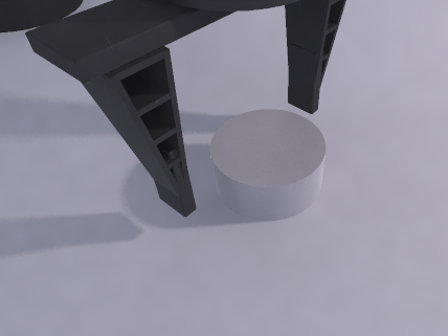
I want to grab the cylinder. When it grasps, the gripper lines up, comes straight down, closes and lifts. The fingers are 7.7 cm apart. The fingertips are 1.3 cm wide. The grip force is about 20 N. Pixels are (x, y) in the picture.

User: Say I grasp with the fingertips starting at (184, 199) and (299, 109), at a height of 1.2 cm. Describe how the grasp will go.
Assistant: It's held firmly, and lifts cleanly.
